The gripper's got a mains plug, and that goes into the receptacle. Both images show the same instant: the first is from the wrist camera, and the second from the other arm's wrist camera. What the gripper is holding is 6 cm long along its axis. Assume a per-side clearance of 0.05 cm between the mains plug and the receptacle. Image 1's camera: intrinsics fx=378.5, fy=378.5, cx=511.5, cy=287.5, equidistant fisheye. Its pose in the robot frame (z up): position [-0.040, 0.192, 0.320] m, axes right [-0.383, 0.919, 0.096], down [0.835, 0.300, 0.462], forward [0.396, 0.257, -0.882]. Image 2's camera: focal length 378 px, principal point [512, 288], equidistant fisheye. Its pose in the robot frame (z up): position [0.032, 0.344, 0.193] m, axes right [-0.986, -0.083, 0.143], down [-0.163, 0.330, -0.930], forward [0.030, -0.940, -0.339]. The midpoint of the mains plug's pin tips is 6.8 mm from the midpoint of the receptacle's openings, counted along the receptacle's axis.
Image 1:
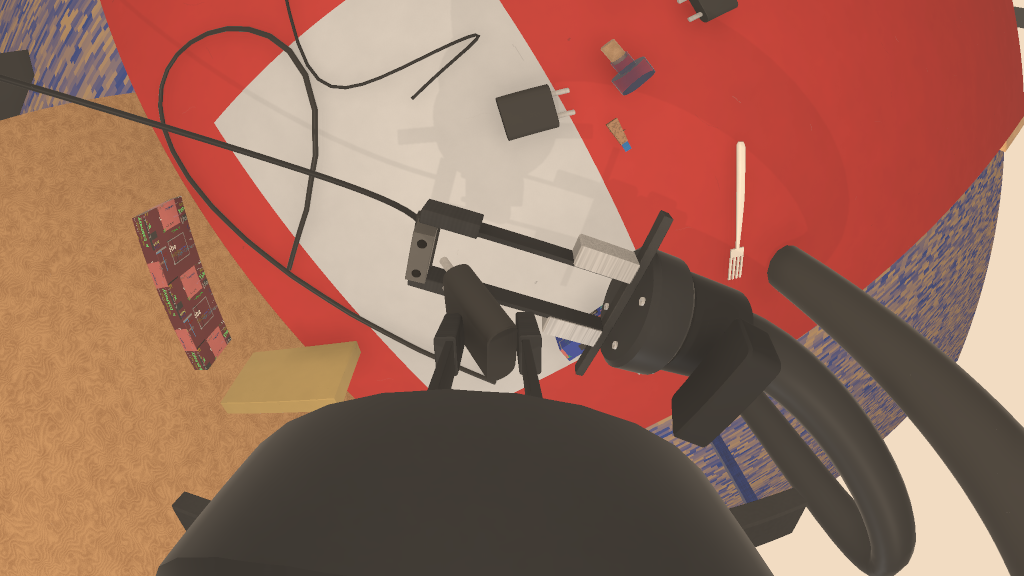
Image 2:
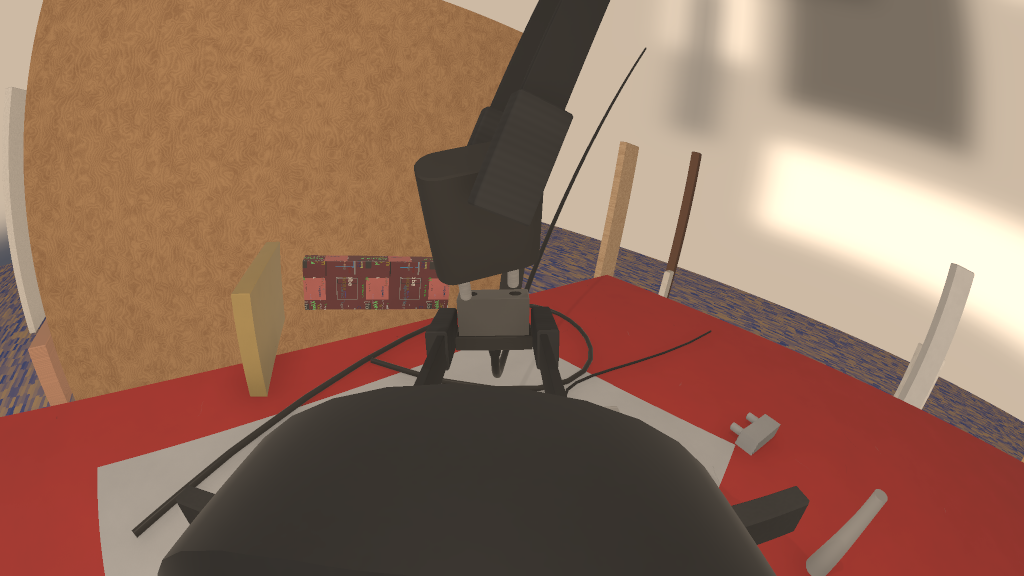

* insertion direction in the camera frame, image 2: [0.01, 0.94, 0.33]
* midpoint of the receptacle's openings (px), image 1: [418, 259]
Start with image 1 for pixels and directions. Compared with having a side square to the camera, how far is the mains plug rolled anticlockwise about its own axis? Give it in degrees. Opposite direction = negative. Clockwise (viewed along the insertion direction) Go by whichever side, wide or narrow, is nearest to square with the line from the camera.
-21
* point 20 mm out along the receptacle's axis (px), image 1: [412, 280]
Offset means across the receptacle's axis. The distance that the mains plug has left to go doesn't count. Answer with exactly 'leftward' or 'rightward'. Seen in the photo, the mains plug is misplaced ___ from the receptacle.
rightward
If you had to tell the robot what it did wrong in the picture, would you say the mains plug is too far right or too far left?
I'd say it's too far right.
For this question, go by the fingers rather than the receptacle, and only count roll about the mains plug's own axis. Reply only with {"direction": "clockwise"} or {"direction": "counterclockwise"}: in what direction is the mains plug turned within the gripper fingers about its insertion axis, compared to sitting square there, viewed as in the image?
{"direction": "clockwise"}
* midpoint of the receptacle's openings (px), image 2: [493, 293]
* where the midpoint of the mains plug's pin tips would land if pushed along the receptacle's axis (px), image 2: [490, 306]
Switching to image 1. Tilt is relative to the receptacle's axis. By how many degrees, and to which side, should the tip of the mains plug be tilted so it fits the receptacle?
31° to the right
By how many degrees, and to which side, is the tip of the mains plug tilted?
31° to the left
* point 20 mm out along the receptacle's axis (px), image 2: [492, 248]
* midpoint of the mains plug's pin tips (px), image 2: [489, 290]
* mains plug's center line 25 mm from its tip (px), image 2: [486, 244]
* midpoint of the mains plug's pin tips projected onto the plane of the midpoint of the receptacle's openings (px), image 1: [445, 266]
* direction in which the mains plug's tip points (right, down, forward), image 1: [-0.52, -0.62, 0.58]
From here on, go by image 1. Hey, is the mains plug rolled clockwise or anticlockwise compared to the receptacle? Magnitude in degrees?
anticlockwise, 17°
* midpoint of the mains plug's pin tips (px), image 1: [444, 273]
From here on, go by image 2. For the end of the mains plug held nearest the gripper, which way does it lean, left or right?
left
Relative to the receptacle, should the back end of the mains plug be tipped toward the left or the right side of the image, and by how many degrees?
Toward the right side, 2 degrees
